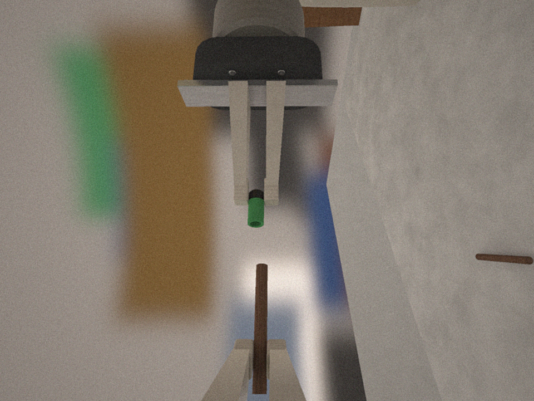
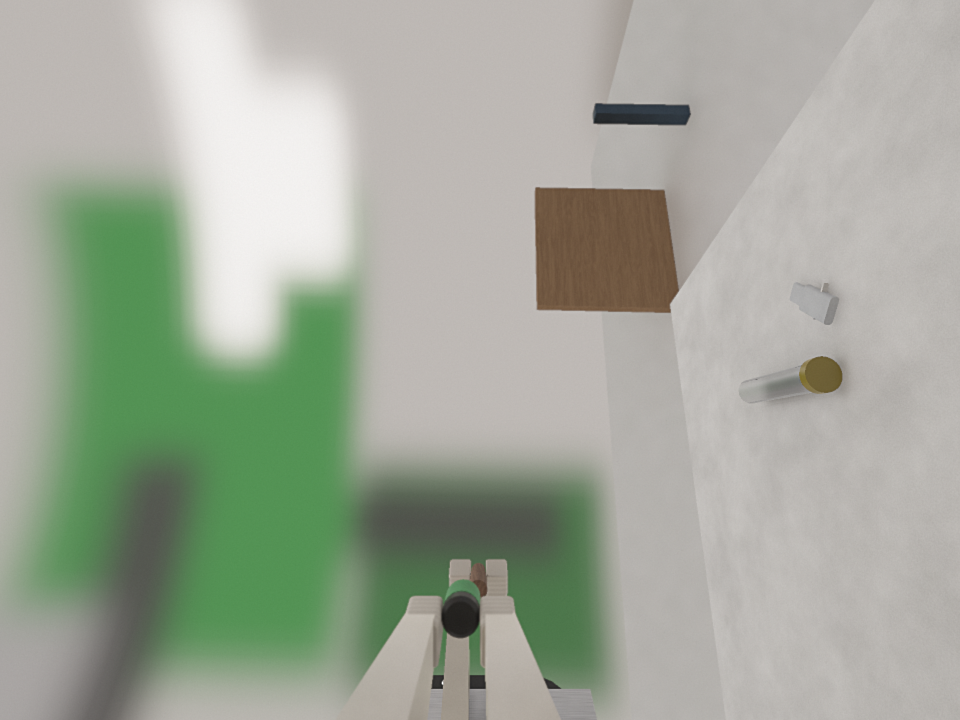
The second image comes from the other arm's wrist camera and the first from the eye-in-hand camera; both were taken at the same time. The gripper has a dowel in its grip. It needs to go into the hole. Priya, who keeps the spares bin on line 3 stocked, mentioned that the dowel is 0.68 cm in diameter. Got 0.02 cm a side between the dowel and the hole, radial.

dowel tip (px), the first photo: (261, 265)
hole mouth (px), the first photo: (255, 224)
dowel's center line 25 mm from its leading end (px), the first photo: (261, 310)
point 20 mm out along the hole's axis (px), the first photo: (254, 253)
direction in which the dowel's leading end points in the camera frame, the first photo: [0.01, -0.82, 0.57]
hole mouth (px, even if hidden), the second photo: (463, 597)
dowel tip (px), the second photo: (478, 589)
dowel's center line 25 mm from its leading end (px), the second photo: (478, 580)
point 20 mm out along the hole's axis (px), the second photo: (465, 584)
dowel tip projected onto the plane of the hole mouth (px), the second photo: (477, 609)
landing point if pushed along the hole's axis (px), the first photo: (262, 221)
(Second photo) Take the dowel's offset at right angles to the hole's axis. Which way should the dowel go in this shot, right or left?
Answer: It should go left.
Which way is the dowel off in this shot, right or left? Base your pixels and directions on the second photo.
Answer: It's off to the right.
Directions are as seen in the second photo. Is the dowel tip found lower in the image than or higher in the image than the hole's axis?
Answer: lower
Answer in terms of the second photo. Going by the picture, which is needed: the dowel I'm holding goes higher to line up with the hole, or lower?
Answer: higher
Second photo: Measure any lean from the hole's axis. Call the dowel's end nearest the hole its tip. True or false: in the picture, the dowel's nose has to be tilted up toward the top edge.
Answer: False
